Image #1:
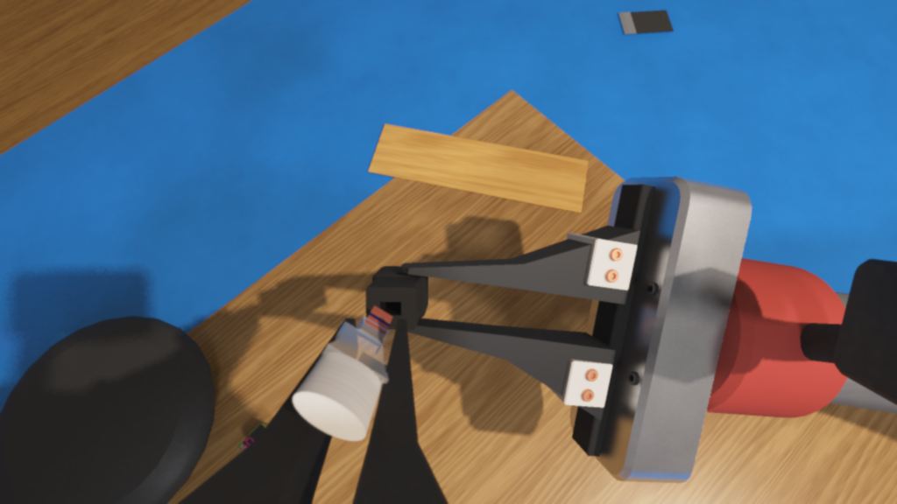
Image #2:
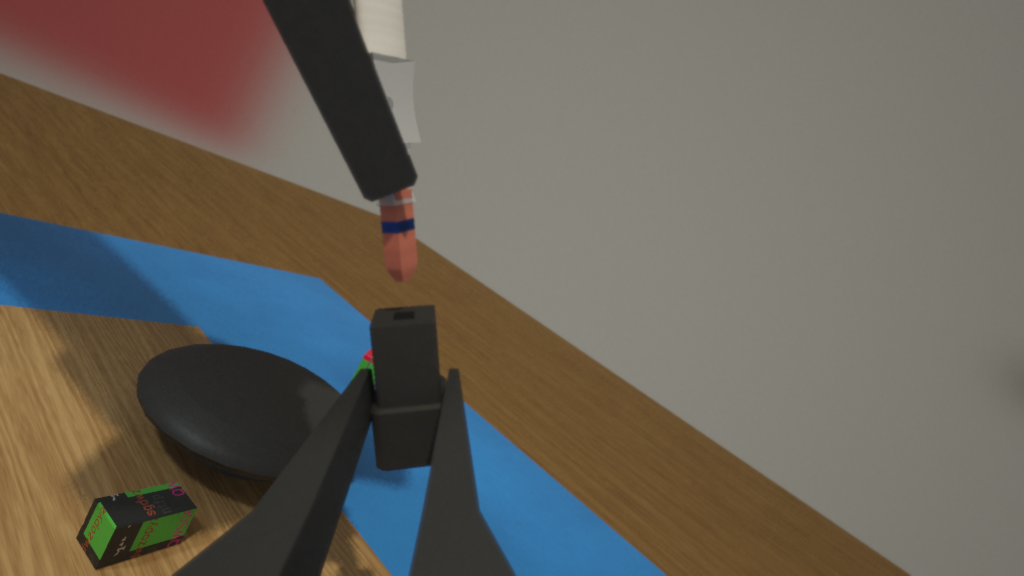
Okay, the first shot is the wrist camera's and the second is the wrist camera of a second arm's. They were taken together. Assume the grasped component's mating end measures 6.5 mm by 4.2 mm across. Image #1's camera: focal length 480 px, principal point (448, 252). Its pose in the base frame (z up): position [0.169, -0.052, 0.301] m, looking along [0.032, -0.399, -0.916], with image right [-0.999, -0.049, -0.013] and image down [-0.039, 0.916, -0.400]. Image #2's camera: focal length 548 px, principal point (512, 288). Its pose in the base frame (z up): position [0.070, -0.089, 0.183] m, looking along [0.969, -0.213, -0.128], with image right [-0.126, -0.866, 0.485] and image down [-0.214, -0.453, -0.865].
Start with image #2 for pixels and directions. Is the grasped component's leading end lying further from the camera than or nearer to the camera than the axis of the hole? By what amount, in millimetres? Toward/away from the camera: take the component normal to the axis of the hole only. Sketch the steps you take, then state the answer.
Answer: Image #2: tip at (403, 280), hole at (404, 315)
Image #1: tip at (381, 313), hole at (390, 308)
Let g be the gap along the axis, d the offset away from image #2's camera, and s the offset to the right in image #2
s ≈ 0.4 mm
In image #2 it looks 8.0 mm out along the axis: 0.97 g + 0.26 d = 8.0
In image #1 it looks -1.6 mm across the axis (right is positive): -0.83 d - 0.56 s = -1.6
Solving: g = 7.8 mm, d = 1.7 mm
So: further, 1.7 mm
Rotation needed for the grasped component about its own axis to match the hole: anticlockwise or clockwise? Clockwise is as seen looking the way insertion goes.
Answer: anticlockwise
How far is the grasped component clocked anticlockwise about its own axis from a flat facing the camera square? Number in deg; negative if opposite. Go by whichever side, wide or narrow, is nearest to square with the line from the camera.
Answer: -35
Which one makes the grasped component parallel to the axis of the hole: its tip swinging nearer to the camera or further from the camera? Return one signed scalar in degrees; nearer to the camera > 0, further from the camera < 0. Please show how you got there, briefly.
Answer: If it were straight, the grasped component would be seen about 79° from end-on
It's seen about 76° from end-on
Its rear end leans 79 - 76 = 3° nearer to the camera, so its tip points further from the camera
So: 3
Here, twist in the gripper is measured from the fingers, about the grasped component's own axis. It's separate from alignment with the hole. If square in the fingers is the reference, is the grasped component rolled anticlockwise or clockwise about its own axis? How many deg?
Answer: clockwise, 32°
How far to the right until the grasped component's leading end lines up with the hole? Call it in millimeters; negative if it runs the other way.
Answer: -0.4
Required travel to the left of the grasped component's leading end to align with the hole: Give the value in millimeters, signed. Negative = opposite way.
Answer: 0.4
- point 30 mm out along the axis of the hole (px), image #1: (373, 337)
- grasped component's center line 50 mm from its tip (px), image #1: (349, 377)
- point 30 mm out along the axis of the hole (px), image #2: (392, 181)
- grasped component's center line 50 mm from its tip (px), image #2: (382, 42)
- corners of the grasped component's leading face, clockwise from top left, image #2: (395, 281), (403, 278), (410, 279), (403, 282)
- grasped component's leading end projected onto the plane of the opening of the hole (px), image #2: (405, 313)
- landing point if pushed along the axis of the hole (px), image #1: (385, 307)
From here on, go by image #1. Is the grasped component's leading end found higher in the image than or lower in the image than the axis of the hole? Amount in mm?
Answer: higher, 0.4 mm
